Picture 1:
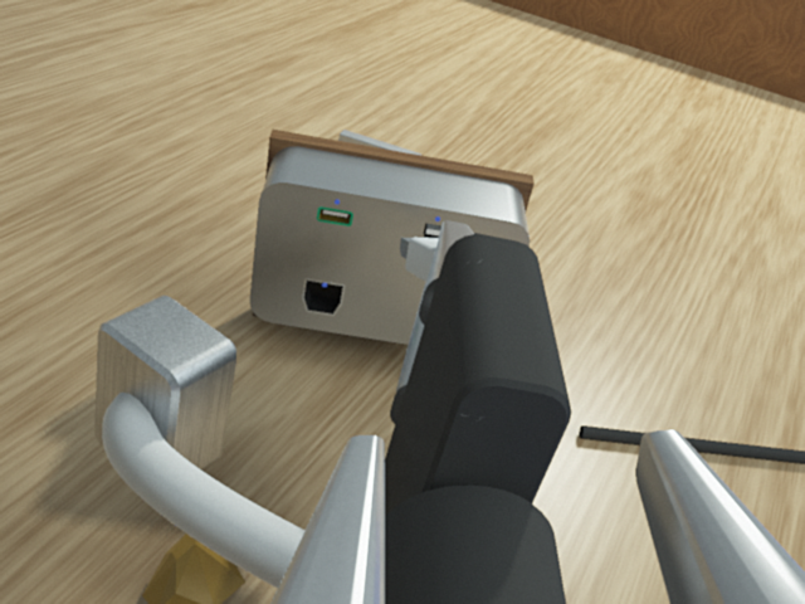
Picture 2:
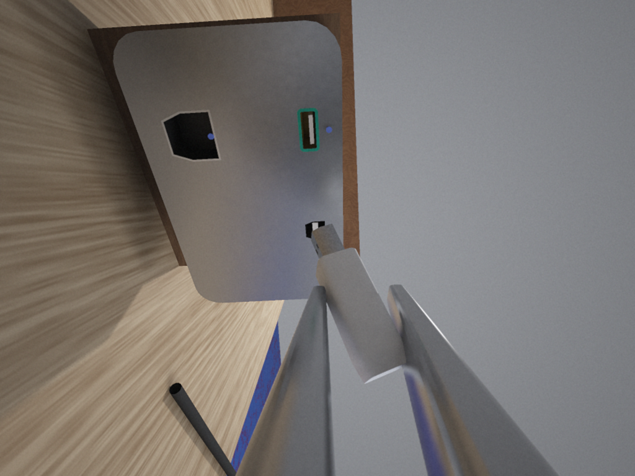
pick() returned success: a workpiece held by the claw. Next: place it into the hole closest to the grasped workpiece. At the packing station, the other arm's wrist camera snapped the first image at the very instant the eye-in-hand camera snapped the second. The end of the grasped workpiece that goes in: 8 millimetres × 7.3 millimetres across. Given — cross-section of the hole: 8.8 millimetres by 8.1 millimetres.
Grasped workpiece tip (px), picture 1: x=408, y=247
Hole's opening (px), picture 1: x=434, y=233
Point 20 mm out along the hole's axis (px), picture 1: x=434, y=260
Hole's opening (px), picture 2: x=315, y=230
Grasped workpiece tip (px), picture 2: x=321, y=232
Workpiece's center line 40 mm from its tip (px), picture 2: x=372, y=344
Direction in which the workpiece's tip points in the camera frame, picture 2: [-0.36, -0.80, 0.49]
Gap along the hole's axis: 17.6 mm
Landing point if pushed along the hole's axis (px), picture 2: x=320, y=207
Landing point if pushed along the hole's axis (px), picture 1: x=409, y=224
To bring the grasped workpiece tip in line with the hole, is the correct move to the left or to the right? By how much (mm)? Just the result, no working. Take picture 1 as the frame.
Right, 9.8 mm
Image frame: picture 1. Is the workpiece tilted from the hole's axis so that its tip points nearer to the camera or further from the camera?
Further
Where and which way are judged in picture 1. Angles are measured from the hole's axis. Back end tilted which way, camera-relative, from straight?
Toward the camera.
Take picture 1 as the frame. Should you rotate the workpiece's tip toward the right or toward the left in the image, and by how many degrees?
Toward the right, 27°
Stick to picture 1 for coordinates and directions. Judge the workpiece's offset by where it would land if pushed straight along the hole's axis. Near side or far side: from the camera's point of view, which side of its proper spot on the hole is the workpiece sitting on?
Near side
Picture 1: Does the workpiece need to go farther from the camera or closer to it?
Farther from the camera, by 4.1 mm.
